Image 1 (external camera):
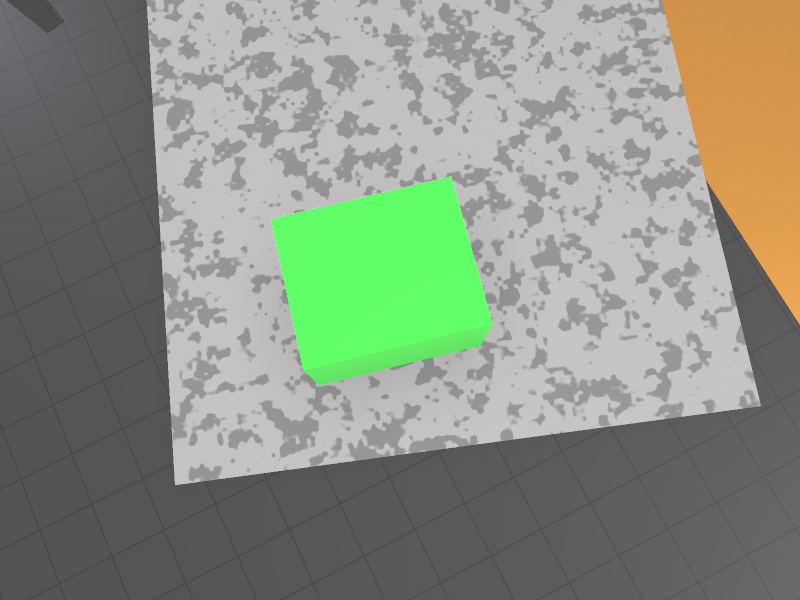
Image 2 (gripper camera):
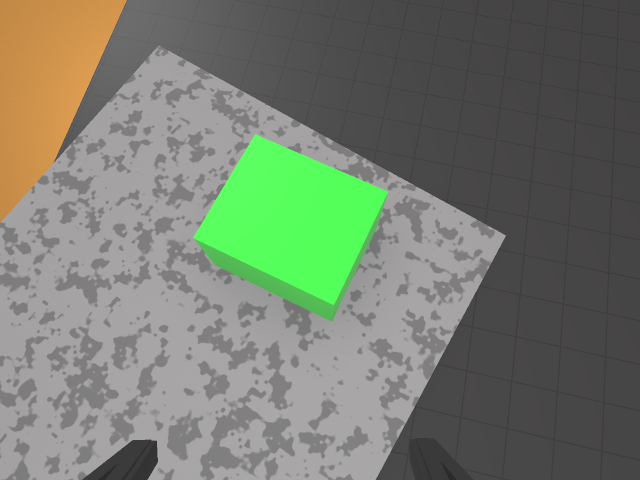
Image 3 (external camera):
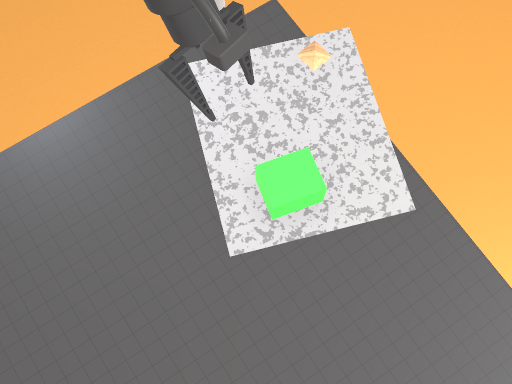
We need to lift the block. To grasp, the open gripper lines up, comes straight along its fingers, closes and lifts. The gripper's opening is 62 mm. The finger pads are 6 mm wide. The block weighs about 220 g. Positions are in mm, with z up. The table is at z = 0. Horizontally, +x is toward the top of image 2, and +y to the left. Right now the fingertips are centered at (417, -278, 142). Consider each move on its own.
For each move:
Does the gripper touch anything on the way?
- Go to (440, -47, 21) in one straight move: No
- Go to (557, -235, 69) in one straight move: No
